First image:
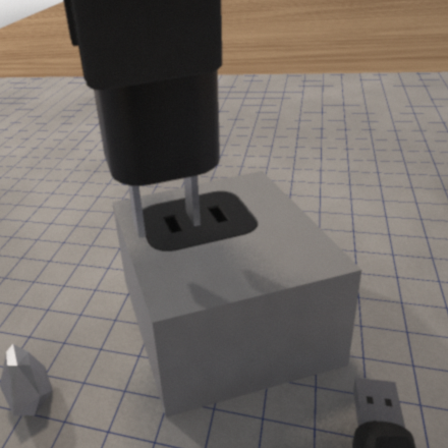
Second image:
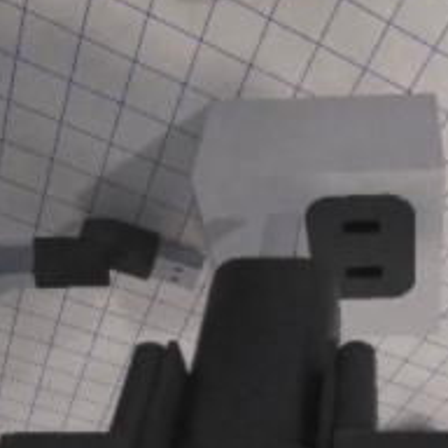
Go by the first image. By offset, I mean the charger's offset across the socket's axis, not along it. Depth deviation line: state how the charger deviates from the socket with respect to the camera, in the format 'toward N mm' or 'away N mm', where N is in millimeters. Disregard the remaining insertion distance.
toward 16.6 mm
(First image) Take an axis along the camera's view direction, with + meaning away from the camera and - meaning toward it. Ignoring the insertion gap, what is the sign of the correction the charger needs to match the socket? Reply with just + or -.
+
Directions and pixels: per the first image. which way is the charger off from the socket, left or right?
left
